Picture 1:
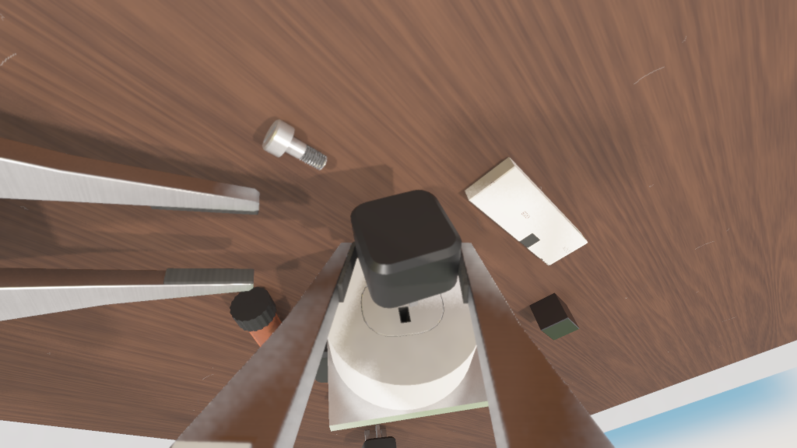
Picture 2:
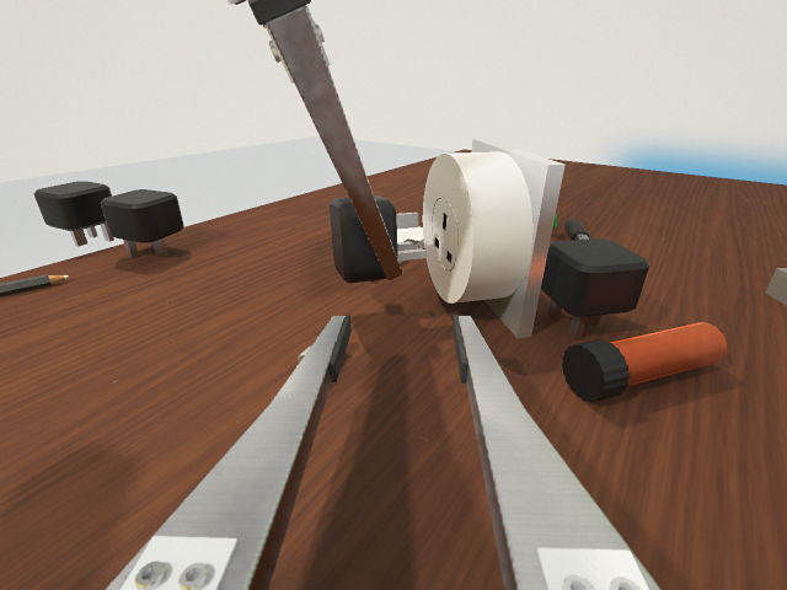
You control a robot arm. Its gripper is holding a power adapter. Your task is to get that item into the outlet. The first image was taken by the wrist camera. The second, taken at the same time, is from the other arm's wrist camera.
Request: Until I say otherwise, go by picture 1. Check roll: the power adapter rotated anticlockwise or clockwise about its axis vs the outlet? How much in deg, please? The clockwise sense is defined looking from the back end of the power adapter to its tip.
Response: 10° anticlockwise
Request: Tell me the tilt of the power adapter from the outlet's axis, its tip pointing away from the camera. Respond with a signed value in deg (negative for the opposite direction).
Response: +1
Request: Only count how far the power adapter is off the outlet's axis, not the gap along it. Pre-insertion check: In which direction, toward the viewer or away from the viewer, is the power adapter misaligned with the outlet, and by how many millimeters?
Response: Toward the viewer, 1.2 mm
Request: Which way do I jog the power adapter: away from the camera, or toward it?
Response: away
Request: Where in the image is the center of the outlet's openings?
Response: (402, 302)
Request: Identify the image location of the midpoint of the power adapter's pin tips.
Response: (406, 288)
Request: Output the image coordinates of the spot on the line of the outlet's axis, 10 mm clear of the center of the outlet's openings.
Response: (402, 291)
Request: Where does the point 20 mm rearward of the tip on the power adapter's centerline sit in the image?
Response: (405, 263)
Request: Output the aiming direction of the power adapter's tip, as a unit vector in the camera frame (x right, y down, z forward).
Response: [0.04, 0.70, 0.72]
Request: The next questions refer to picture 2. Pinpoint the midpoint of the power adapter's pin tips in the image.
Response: (418, 232)
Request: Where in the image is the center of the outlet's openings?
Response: (443, 234)
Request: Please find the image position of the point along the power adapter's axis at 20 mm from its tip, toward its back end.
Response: (384, 236)
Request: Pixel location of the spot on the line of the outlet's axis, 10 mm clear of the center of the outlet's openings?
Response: (427, 235)
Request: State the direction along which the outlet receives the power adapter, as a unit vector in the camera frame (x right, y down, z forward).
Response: [0.97, -0.10, 0.20]
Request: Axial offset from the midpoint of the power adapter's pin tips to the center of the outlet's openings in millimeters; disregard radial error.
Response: 15.1 mm
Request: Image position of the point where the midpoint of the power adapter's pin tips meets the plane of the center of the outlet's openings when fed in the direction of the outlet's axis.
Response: (443, 231)
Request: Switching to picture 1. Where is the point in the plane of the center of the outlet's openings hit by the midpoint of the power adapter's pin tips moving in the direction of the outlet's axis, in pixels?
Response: (405, 304)
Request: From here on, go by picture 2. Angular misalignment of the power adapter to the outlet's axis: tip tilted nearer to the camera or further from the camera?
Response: further
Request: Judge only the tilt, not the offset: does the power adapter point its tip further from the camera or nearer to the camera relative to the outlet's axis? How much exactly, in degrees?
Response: 3° further
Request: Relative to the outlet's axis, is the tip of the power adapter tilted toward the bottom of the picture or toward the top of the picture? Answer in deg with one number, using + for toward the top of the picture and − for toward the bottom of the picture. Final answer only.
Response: +1
